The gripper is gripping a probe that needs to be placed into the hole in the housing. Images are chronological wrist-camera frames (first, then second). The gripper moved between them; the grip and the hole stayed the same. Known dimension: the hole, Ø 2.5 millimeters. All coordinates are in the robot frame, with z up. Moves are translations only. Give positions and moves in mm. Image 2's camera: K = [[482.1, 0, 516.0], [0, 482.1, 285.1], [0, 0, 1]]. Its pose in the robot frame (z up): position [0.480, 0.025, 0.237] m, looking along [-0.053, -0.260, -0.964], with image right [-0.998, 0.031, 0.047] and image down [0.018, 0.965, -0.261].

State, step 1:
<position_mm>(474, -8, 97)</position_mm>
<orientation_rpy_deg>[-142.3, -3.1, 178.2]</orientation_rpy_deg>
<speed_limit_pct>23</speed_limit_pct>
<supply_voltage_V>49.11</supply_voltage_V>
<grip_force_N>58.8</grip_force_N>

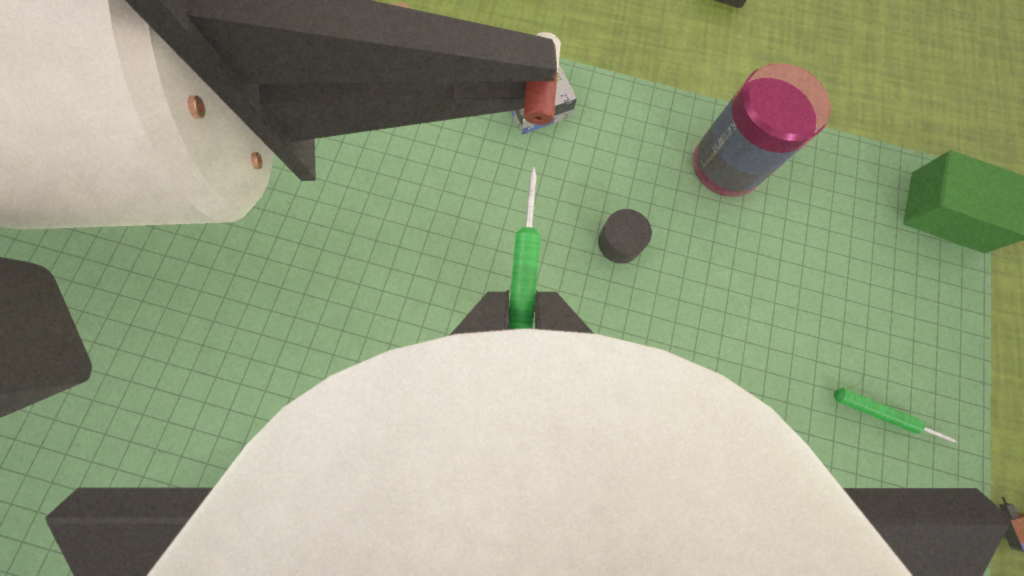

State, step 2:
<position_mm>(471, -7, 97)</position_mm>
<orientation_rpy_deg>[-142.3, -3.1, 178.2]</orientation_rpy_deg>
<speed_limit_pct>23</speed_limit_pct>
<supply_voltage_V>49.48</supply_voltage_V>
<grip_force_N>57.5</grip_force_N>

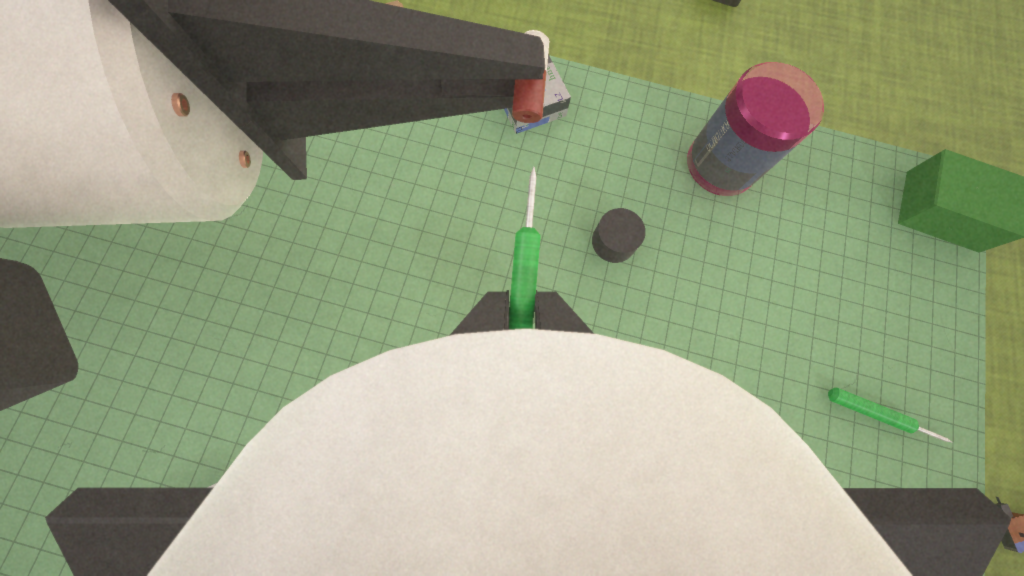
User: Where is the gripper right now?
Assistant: (471, -7, 97)
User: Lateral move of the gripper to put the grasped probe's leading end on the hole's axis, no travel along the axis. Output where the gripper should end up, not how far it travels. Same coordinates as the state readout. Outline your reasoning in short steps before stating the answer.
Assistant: Now at (471, -7, 97)
Move by (3, 0, 5)
x: 471 + 3 = 474
y: -7 + 0 = -7
z: 97 + 5 = 102
So: (474, -7, 102)
